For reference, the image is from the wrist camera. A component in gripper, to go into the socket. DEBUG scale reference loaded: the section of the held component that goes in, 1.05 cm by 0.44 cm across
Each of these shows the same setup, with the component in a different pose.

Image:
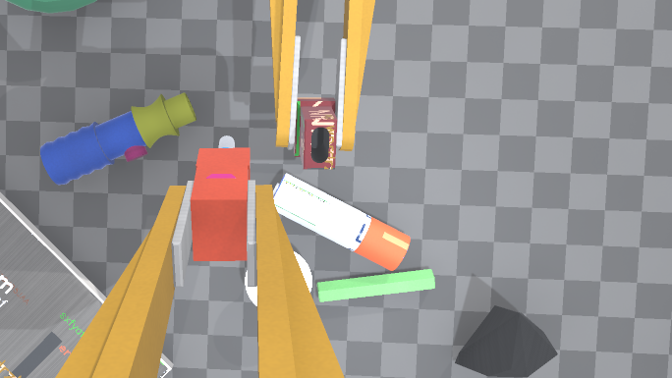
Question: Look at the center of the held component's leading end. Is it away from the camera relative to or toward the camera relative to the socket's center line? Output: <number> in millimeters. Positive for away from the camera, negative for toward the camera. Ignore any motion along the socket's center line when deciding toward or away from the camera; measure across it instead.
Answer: -3.4
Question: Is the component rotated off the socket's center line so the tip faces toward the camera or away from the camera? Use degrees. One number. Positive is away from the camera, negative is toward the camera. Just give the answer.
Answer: -3.3
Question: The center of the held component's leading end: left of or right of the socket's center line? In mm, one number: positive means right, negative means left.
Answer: -27.4
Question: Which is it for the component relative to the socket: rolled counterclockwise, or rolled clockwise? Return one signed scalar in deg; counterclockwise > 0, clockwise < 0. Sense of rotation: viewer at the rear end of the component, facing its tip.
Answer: 0.3
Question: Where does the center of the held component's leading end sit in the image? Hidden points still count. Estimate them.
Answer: [227, 152]
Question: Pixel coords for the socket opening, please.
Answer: [320, 145]

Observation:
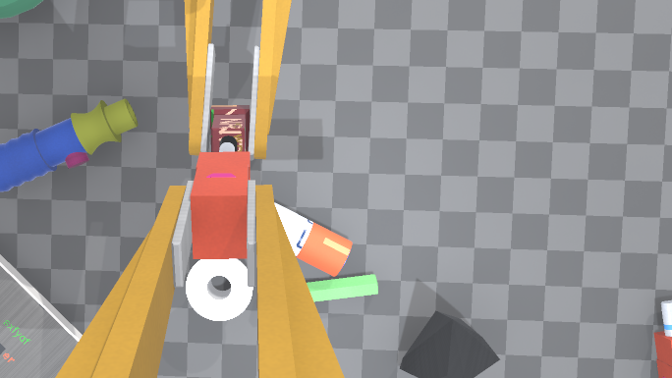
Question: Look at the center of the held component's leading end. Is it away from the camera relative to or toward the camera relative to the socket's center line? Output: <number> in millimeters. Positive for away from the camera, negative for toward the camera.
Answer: 0.0
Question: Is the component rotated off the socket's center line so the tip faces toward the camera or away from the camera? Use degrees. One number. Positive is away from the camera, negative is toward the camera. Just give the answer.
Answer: 0.0
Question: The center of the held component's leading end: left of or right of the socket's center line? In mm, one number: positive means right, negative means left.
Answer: -0.2
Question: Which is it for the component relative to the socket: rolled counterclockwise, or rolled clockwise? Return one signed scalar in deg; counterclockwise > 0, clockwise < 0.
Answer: 0.0
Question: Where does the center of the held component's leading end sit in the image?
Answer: [227, 158]
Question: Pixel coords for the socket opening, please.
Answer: [228, 153]

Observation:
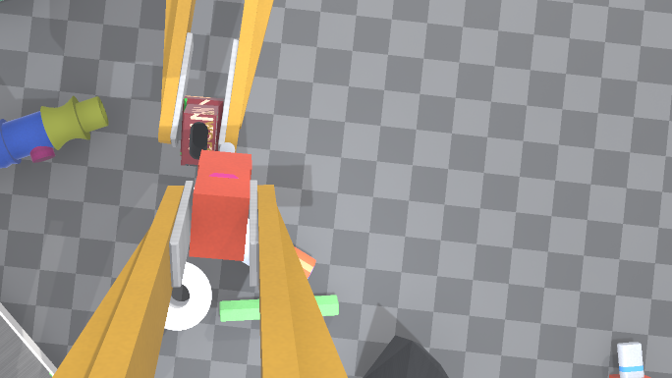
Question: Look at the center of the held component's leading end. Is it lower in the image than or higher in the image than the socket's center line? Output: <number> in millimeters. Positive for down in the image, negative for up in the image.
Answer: 4.9
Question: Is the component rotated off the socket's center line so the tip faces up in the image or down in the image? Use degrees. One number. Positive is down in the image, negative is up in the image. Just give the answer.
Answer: -3.9
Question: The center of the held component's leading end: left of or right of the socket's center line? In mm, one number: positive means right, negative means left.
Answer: 8.2
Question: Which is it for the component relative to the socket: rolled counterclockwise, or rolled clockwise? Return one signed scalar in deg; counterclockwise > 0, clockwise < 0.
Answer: -0.6
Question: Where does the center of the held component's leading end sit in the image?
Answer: [226, 158]
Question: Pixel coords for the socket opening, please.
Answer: [198, 140]

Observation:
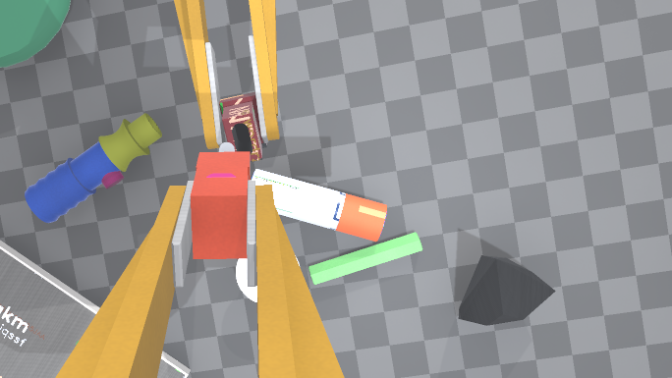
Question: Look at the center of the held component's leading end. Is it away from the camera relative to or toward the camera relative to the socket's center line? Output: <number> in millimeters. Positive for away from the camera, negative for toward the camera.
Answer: 0.8
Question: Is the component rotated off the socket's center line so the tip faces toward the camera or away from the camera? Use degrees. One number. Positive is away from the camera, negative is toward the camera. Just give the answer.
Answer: 0.0
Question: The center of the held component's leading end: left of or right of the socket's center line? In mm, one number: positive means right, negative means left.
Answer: -4.2
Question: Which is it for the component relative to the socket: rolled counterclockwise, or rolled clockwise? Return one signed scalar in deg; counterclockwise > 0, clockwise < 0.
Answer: -12.0
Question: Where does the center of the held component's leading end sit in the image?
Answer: [227, 158]
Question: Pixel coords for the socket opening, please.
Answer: [242, 140]

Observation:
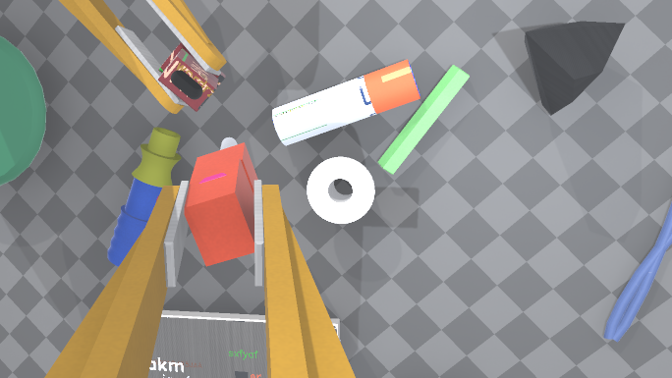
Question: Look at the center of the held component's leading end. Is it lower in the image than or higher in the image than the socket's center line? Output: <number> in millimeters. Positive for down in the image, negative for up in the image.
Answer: 15.8
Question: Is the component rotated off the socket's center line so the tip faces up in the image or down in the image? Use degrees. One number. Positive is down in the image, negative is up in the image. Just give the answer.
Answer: -2.8
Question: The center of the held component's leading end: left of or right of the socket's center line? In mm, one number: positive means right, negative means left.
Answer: 14.7
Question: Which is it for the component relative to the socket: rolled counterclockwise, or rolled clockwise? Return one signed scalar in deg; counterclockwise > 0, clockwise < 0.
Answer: -29.8
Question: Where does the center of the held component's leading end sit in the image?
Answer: [232, 153]
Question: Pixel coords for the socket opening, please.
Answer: [186, 84]

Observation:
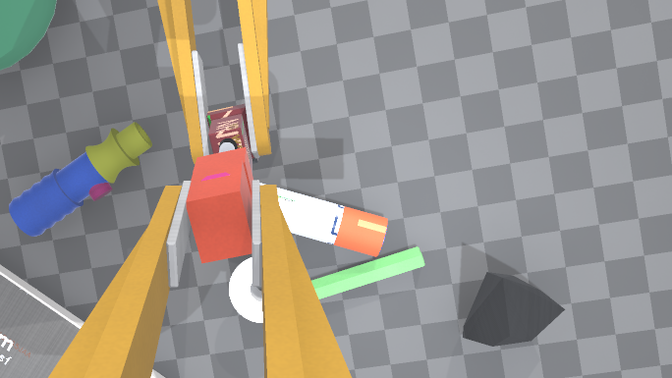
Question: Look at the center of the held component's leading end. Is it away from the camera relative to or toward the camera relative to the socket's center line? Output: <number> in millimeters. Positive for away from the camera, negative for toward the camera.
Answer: -0.1
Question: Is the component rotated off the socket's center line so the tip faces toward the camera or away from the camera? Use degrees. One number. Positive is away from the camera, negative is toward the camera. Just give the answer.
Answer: -0.1
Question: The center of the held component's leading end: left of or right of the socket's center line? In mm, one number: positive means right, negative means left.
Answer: -0.2
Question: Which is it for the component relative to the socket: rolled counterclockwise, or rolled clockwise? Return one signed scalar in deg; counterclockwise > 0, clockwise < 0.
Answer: 0.0
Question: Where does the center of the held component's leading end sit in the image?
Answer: [229, 158]
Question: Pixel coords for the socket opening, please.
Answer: [230, 156]

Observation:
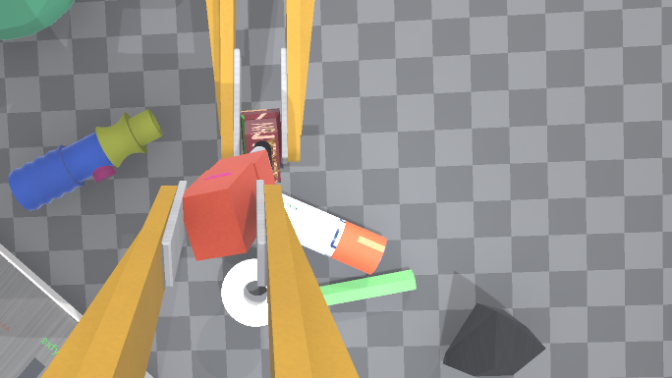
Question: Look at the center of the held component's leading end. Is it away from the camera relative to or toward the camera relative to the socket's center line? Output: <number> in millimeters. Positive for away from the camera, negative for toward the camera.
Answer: 0.1
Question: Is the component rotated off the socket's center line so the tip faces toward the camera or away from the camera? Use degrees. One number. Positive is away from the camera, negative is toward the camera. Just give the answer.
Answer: 2.2
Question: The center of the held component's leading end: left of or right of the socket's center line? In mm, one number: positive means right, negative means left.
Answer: -0.1
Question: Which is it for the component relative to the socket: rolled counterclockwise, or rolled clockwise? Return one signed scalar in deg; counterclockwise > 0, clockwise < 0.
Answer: 11.8
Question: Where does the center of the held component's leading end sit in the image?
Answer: [262, 162]
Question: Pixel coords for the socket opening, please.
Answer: [263, 159]

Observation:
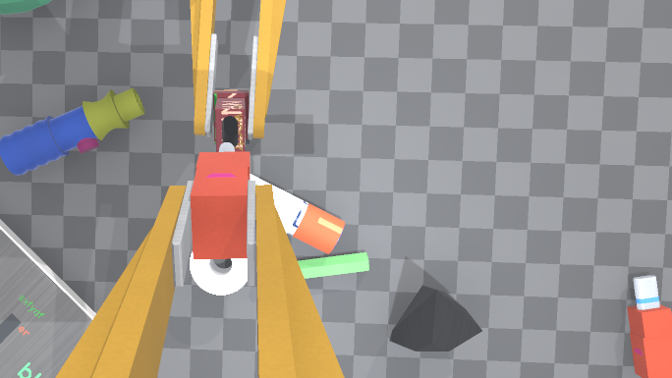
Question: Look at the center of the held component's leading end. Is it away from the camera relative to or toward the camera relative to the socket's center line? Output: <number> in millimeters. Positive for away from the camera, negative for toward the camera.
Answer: 0.0
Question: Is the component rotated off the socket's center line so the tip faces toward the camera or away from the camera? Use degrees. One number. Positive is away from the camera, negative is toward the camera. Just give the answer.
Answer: 0.0
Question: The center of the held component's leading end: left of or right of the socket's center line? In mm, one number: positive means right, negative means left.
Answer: 0.0
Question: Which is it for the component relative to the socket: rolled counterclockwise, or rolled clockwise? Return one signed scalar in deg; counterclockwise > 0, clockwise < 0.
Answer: 0.0
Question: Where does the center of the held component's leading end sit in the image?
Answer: [227, 158]
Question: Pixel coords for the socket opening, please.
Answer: [230, 132]
